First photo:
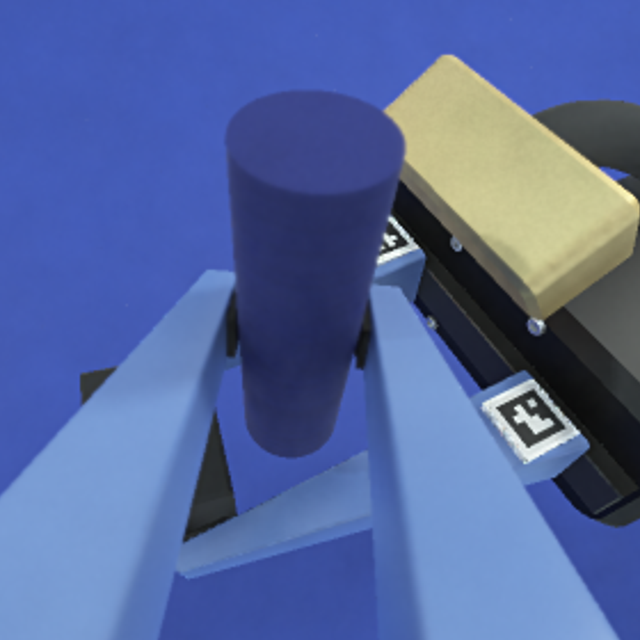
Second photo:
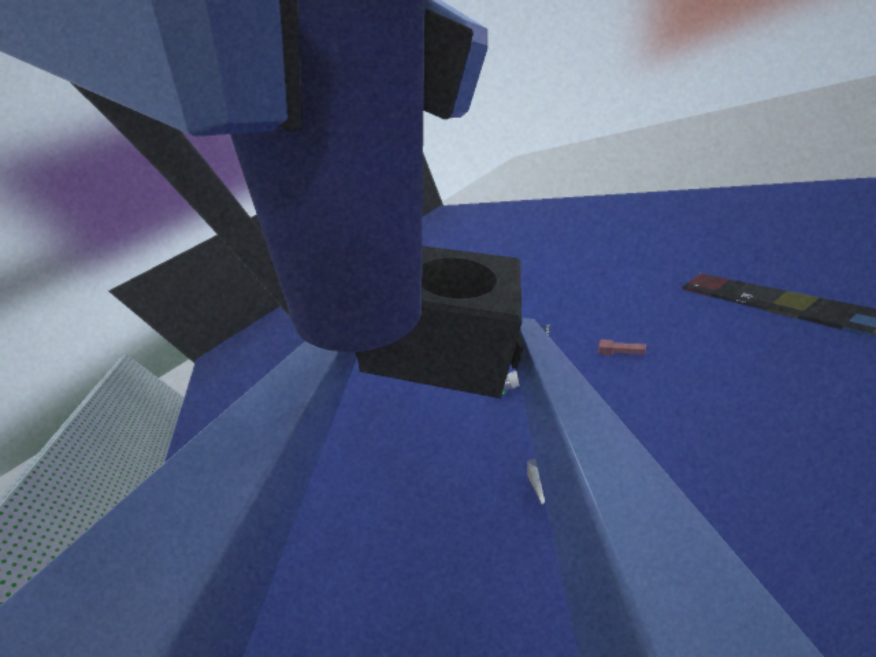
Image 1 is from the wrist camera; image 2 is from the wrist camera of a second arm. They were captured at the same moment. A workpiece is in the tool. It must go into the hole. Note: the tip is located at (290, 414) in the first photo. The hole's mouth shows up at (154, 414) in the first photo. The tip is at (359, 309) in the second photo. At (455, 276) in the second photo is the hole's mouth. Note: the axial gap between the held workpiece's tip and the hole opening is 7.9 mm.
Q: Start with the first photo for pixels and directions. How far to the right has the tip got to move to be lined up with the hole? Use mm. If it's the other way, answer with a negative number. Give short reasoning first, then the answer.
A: Tip at (290, 414), hole at (154, 414)
Gap along the axis ≈ 7.9 mm
Pushed straight in, it lands at (289, 429)
Its miss has a component of 130.6 px to the right
Scale that way ≈ 4.24 px/mm
Offset = 130.6 / 4.24 = 30.8 mm
Final answer: -30.8
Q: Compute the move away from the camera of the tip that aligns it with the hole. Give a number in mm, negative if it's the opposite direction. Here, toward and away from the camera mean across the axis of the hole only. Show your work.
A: The first photo: tip at (290, 414), hole at (154, 414)
The second photo: tip at (359, 309), hole at (455, 276)
Let g be the gap along the axis, d the offset away from the first photo's camera, and s the offset to the right in the first photo
s ≈ 30.8 mm
In the first photo it looks -11.7 mm out along the axis: 0.49 g + 0.85 d - 0.22 s = -11.7
In the second photo it looks -6.8 mm out along the axis: 0.88 g - 0.08 d - 0.47 s = -6.8
Solving: g = 7.8 mm, d = -10.3 mm
Final answer: 10.3
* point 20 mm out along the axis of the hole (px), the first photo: (138, 370)
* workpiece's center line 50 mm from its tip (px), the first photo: (304, 259)
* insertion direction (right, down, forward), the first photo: [-0.05, 0.60, 0.79]
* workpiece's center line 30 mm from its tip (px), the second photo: (324, 74)
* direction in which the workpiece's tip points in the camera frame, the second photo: [-0.04, 0.78, 0.63]
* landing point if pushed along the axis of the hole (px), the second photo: (365, 344)
